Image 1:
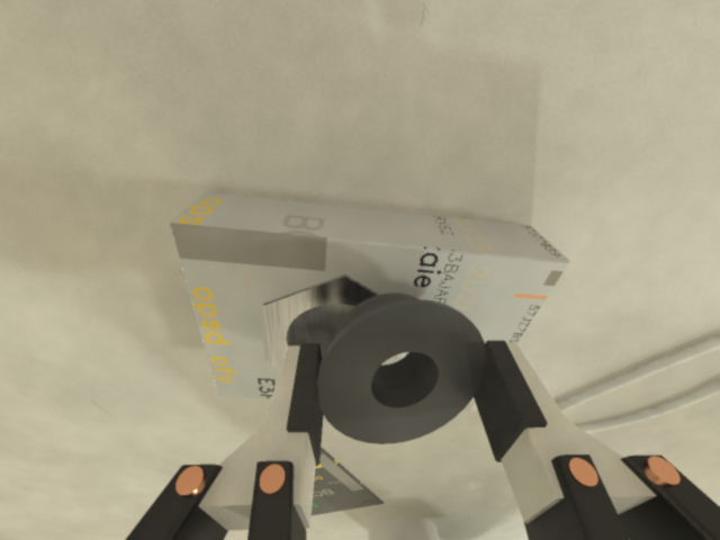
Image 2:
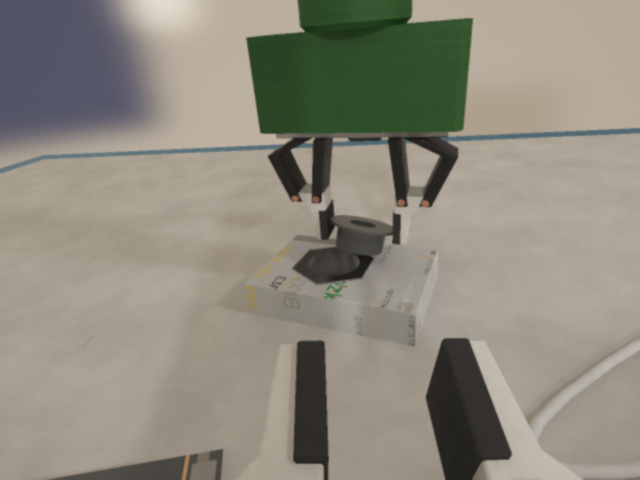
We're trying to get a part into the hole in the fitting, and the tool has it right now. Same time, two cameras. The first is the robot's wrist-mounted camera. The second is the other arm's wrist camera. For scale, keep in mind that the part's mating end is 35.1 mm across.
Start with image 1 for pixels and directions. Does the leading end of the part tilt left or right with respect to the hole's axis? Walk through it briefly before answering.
Leading end at [387, 341]
10 mm back along its center line: [396, 361]
If it were straight, that would be at [390, 367]
The difference has a component of 6.1 px right
At about 3.38 px/mm, that's 6.1 / 3.38 = 1.8 mm
Its tail end leans asin(1.8 / 10) = 10° that way, so its leading end points left
So: Left

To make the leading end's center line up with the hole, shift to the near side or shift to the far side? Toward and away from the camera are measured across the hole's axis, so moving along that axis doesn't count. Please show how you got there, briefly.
Image 1: leading end at [387, 341], hole at [337, 342]
Image 2: leading end at [358, 247], hole at [333, 262]
Let g be the gap along the axis, d the offset away from image 1's camera, and s the offset to the right in image 1
s ≈ 17.1 mm
In image 1 it looks -1.2 mm out along the axis: 0.75 g + 0.65 d - 0.07 s = -1.2
In image 2 it looks 10.1 mm out along the axis: 0.88 g - 0.45 d - 0.13 s = 10.1
Solving: g = 8.8 mm, d = -10.2 mm
So: Far side

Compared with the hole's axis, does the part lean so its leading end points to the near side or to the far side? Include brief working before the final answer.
Leading end at [387, 341]
10 mm back along its center line: [396, 361]
If it were straight, that would be at [390, 367]
The difference has a component of 4.6 px to the near side
At about 2.15 px/mm, that's 4.6 / 2.15 = 2.1 mm
Its tail end leans asin(2.1 / 10) = 12° that way, so its leading end points to the far side
So: Far side
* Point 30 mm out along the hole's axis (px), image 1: [332, 423]
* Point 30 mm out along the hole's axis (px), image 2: [330, 225]
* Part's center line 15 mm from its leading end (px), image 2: [362, 227]
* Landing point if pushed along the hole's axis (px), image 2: [359, 257]
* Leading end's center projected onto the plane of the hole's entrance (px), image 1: [385, 322]

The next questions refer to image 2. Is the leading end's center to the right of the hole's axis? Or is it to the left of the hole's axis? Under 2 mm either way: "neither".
Right
